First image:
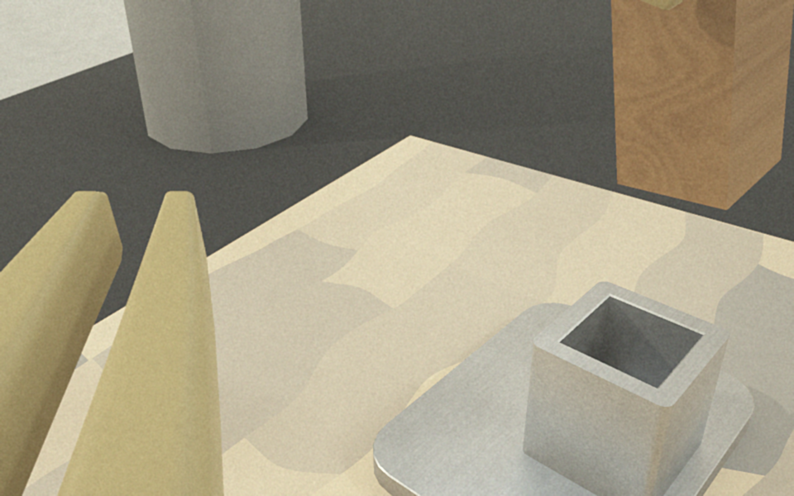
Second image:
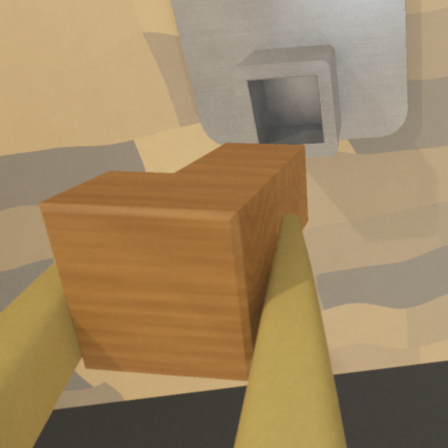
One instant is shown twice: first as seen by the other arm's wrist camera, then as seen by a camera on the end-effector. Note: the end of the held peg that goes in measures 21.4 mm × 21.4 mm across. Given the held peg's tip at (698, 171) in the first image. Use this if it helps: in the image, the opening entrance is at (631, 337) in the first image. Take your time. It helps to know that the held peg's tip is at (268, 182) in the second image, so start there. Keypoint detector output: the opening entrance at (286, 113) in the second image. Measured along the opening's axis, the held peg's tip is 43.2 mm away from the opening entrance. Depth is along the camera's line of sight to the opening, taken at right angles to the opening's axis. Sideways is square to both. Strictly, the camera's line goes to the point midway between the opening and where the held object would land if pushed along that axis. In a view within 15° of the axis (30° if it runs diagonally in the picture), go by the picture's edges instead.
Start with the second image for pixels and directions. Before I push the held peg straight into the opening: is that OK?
No. Swing the held peg's rear end 9° right and 3° farther from the camera, pivoting on its tip. Twist it 4° counterclockwise, as seen from its rear end. Shift the held peg 4 mm left and 6 mm closer to the camera. Then guide it straight in.
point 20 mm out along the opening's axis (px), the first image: (645, 261)
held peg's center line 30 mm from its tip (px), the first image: (702, 13)
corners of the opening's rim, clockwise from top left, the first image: (559, 341), (610, 294), (703, 333), (657, 387)
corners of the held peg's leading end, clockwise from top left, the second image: (226, 142), (305, 144), (308, 220), (234, 217)
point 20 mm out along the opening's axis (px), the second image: (277, 131)
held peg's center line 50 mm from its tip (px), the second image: (188, 262)
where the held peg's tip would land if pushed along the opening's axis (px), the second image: (289, 133)
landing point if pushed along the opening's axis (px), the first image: (661, 350)
